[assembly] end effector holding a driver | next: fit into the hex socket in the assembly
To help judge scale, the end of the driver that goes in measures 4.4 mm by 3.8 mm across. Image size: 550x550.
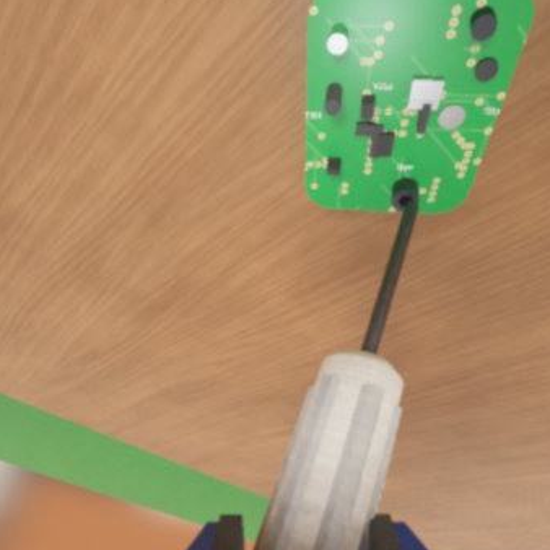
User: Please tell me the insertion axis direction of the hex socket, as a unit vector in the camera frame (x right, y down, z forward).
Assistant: [0.14, -0.84, 0.53]
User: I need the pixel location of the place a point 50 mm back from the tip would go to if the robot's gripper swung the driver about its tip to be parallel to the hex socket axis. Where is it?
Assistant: (416, 336)
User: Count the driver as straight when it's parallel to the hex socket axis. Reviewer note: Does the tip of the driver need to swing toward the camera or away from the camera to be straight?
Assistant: The tip needs to swing 2° away from the camera.
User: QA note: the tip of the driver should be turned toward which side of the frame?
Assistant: Left
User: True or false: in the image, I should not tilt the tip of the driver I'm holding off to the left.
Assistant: False
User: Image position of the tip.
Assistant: (412, 204)
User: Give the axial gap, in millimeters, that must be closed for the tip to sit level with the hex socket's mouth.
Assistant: 2.0 mm
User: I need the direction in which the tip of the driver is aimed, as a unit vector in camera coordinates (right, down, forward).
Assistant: [0.35, -0.84, 0.42]
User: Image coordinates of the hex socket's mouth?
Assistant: (405, 201)
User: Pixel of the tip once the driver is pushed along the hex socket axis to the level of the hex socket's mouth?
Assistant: (412, 200)
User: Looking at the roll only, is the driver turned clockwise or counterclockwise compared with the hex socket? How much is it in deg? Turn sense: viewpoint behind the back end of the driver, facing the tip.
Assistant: Hard to tell from this view: probably between 10 deg clockwise and 25 deg counterclockwise. A closer look or another angle would help.
